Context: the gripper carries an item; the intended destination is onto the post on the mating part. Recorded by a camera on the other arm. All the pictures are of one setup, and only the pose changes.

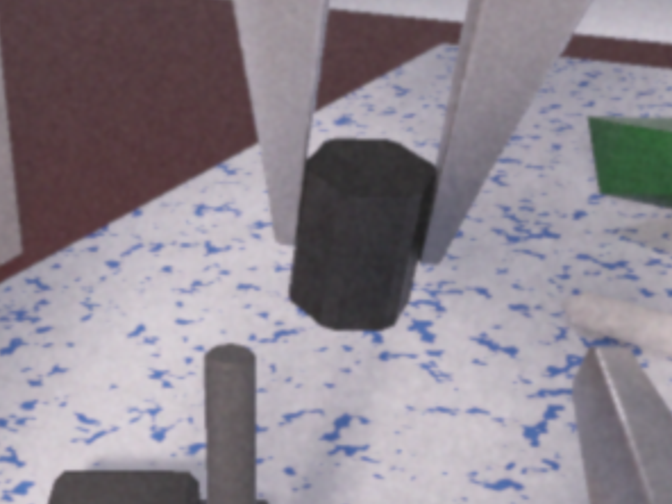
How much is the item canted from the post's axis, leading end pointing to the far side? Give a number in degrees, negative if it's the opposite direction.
9.3

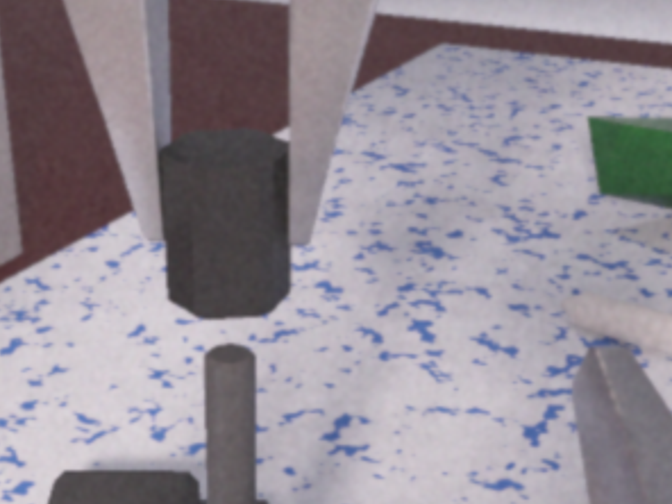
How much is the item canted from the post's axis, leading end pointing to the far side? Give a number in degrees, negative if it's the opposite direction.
0.0

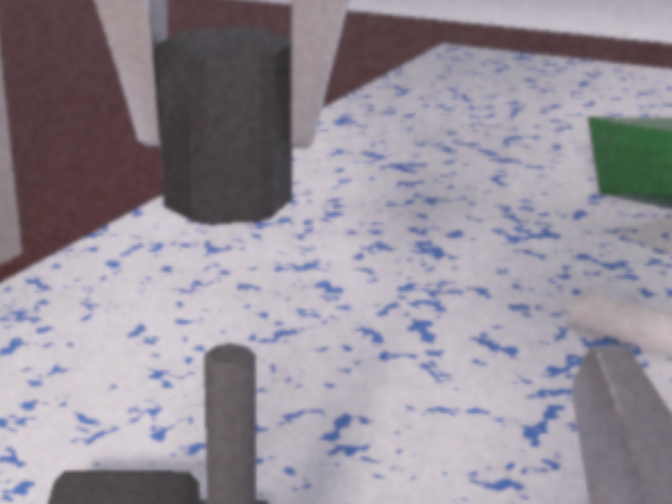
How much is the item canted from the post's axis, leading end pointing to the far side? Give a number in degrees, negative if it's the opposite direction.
0.1
